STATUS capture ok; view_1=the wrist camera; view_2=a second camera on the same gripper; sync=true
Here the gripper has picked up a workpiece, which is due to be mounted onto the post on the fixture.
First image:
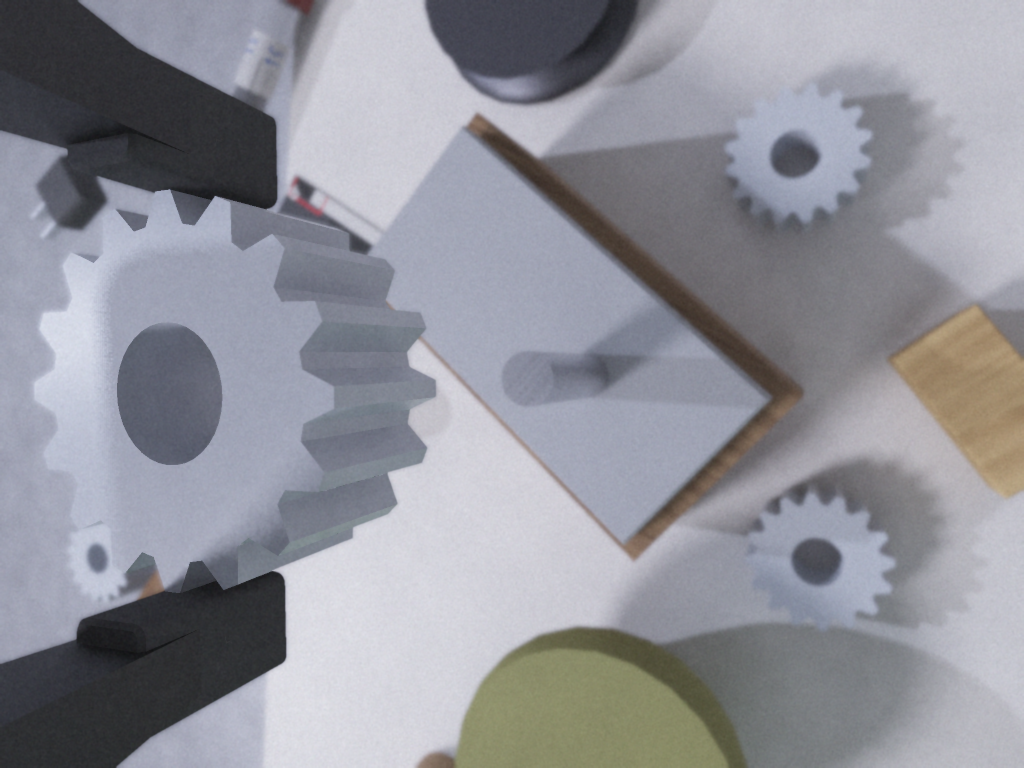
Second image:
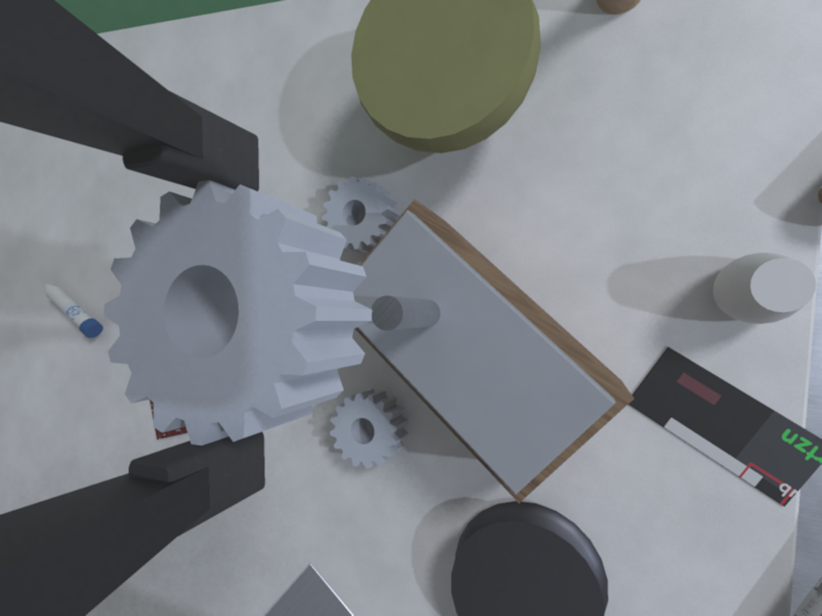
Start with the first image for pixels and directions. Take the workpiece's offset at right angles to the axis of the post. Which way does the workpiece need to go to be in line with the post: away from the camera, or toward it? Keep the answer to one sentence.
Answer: It needs to go toward the camera.
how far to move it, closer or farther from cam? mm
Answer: closer, 5.2 mm
